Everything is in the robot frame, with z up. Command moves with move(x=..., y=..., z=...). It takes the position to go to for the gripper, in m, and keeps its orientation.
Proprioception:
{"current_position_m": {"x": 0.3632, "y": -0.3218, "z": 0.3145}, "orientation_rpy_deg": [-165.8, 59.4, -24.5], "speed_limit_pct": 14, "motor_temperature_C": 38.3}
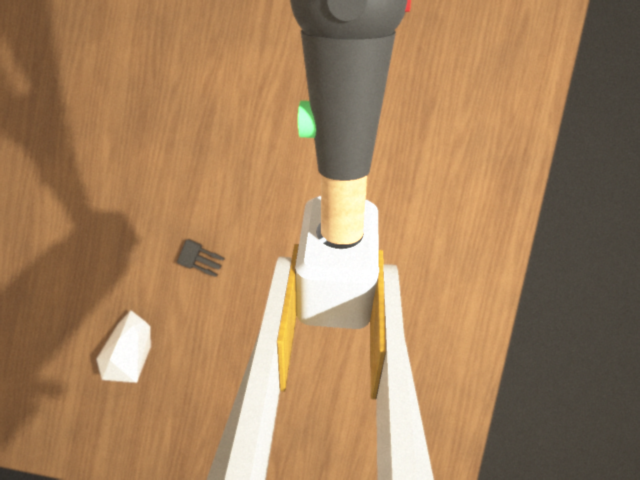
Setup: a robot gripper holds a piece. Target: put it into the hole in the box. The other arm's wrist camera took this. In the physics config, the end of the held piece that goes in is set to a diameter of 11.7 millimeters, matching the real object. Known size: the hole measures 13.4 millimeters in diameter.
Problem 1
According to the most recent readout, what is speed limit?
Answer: 14%
